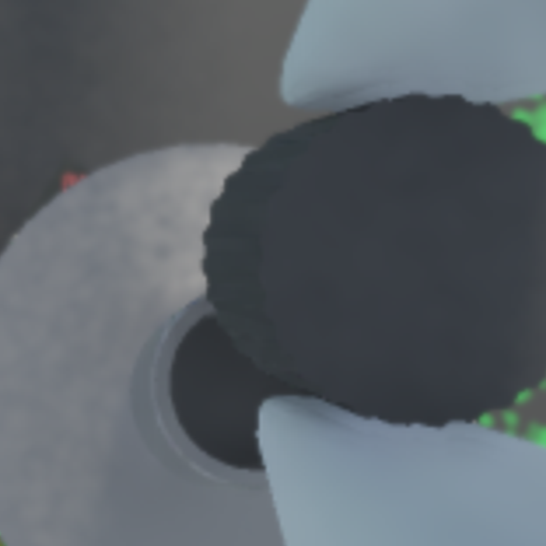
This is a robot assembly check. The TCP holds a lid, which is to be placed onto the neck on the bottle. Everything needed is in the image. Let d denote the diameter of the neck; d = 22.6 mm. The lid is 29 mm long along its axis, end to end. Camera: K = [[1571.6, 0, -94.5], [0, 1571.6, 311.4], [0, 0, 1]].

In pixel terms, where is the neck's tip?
(254, 384)
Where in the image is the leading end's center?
(339, 256)
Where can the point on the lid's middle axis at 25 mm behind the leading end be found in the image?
(413, 260)
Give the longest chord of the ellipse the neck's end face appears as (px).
202 px
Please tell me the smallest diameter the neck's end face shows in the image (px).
196 px
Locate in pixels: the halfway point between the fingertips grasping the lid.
(356, 256)
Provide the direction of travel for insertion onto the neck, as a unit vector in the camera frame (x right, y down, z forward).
[0.01, 0.12, 0.99]
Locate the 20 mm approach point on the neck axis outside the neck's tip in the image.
(299, 369)
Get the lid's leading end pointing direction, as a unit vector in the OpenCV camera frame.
[0.02, -0.05, 1.00]
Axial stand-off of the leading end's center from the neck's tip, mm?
Unclear when looking along the axis: roughly 4 to 22 mm. A look from the side would help.
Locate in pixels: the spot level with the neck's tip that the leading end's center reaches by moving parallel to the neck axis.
(312, 272)
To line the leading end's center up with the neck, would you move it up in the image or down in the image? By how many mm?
down, 12.3 mm
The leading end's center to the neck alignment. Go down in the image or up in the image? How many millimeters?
down, 12.3 mm
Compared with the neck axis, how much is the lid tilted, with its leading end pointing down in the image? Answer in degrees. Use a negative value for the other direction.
-10
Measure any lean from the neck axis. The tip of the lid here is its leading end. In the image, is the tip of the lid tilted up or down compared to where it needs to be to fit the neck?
up
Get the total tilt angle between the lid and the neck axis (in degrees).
10°
